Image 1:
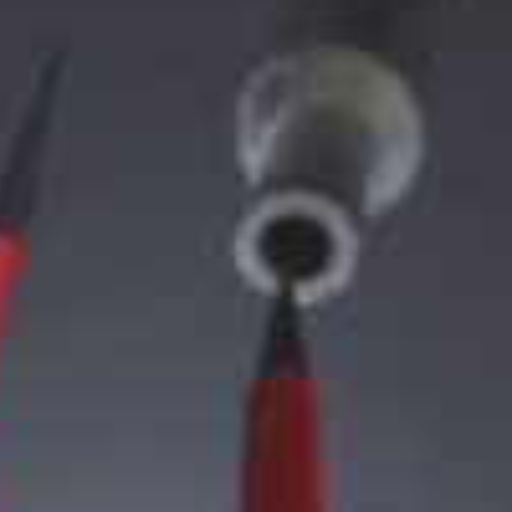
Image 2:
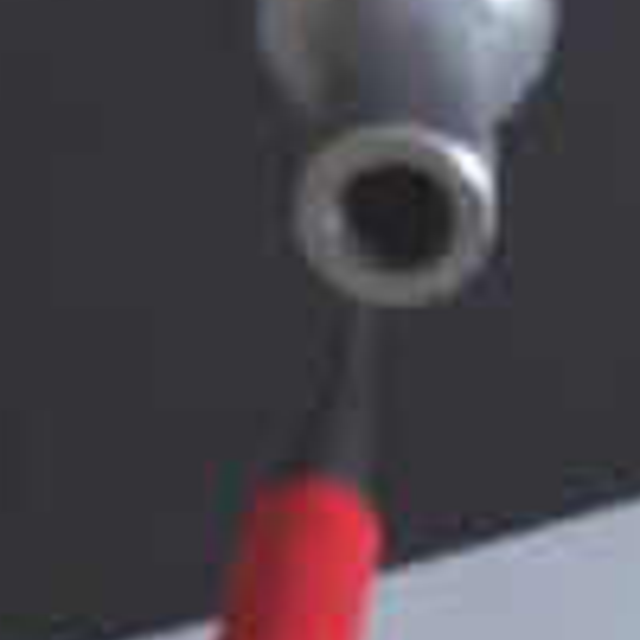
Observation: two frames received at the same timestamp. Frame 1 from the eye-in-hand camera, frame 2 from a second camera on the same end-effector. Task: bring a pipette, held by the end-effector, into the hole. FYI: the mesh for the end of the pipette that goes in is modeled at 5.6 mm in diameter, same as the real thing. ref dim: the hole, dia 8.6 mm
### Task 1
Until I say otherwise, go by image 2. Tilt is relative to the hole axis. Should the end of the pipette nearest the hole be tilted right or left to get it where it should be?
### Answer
left

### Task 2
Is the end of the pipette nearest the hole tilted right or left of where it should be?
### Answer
right

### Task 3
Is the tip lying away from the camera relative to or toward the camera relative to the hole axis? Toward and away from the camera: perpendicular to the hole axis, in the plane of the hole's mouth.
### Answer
away

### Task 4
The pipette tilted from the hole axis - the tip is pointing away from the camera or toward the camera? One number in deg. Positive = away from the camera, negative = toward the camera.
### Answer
5

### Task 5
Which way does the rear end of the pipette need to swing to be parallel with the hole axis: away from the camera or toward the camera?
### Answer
away
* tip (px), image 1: (286, 266)
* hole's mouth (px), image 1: (295, 247)
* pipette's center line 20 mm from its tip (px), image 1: (283, 353)
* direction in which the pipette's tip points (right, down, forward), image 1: [-0.02, -0.57, 0.82]
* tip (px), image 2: (360, 306)
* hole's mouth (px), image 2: (394, 219)
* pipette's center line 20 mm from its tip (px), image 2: (330, 449)
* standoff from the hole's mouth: 10 mm
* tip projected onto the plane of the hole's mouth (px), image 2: (366, 232)
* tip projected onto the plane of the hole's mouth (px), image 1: (297, 229)
